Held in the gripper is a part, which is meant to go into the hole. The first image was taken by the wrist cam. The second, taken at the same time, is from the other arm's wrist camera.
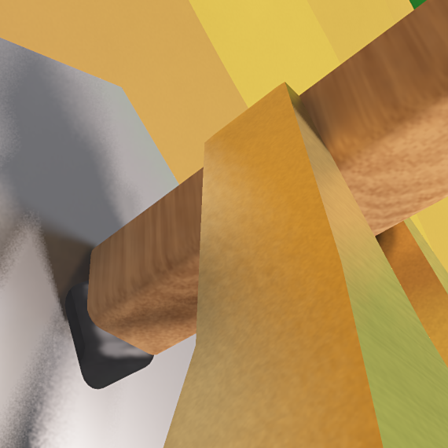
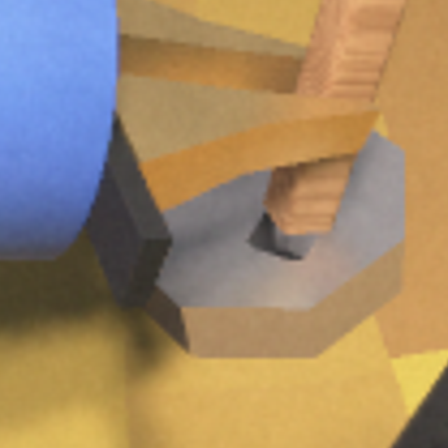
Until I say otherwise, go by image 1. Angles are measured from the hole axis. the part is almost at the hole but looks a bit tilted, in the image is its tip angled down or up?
its tip is angled down.
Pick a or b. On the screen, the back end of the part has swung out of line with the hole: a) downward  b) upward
b
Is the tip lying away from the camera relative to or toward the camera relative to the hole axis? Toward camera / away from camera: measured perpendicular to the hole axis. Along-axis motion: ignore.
Away
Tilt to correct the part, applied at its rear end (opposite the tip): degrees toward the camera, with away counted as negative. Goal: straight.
6°
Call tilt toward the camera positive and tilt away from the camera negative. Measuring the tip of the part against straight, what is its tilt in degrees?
+6°
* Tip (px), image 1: (126,299)
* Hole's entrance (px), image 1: (112,326)
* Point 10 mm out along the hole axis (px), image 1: (156,324)
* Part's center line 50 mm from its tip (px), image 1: (422,109)
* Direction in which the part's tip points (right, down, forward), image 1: [-0.61, 0.54, 0.58]
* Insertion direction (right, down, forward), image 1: [-0.60, 0.22, 0.76]
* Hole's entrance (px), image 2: (286,231)
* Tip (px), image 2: (297,215)
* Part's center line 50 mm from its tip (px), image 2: (350,43)
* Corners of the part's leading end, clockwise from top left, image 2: (259,199), (311,196), (336,231), (283,235)
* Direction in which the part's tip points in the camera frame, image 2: [-0.29, 0.77, 0.57]
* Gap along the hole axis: 3.2 mm
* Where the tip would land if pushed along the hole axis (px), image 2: (298,223)
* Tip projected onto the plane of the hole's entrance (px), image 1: (112,300)
